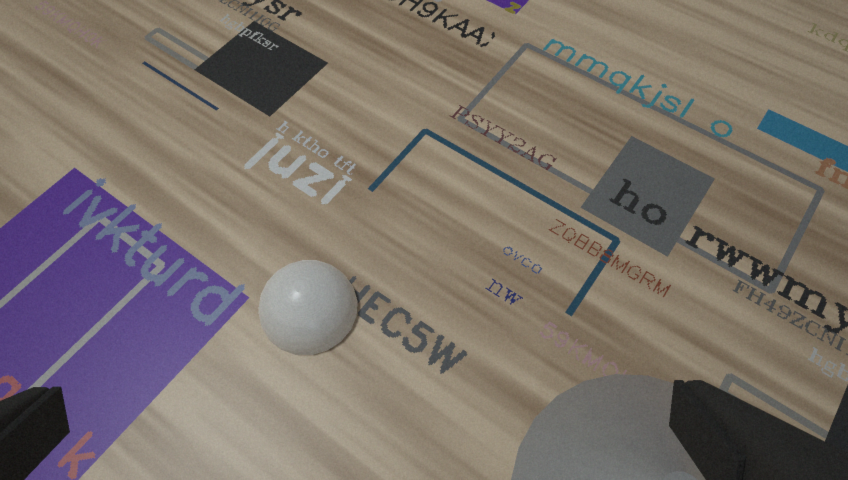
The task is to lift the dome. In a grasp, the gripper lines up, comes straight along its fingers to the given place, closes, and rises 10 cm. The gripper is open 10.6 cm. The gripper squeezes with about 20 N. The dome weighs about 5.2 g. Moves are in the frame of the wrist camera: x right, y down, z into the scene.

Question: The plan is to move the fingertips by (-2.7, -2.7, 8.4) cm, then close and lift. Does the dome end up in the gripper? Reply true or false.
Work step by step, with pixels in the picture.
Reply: Open fingertips: (137, 246) and (477, 243)
Their height above the table: 2.1 cm
Way in: clear.
Between the pads: nothing. They close 0.4 cm to the side of it.
Answer: false

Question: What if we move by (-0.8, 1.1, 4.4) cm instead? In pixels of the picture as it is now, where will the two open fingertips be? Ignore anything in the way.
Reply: (136, 404) and (565, 400)

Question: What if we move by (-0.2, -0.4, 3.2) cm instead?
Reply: (141, 353) and (606, 348)

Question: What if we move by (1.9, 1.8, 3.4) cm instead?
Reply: (235, 447) and (694, 442)
